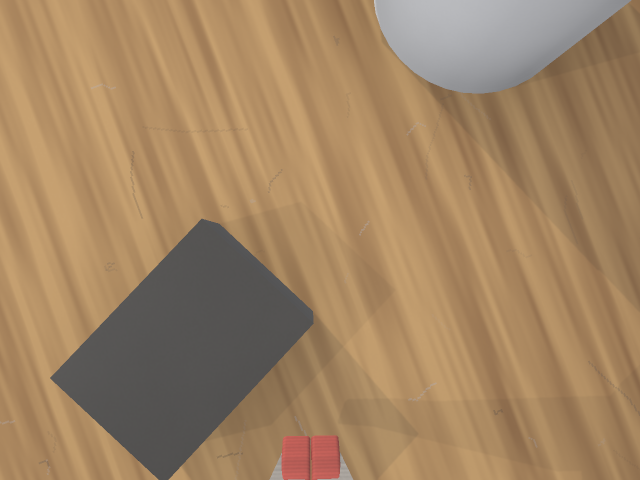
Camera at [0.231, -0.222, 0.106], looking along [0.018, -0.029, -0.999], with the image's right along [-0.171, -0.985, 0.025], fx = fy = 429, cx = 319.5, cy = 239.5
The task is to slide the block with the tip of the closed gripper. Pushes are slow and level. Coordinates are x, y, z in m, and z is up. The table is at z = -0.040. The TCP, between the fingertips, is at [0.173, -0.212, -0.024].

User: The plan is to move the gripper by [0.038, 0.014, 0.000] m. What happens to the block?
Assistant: It slides, and turns counterclockwise by about 25° (seen from above).

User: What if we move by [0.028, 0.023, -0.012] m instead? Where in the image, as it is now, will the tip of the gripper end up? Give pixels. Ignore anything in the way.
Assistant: [227, 356]
